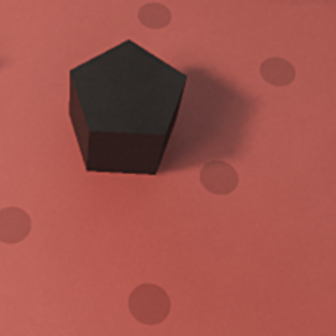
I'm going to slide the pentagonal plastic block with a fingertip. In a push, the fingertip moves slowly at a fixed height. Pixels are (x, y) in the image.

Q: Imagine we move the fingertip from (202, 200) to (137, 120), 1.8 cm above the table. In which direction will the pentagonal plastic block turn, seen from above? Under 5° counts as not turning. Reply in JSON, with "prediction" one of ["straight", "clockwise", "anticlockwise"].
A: {"prediction": "straight"}
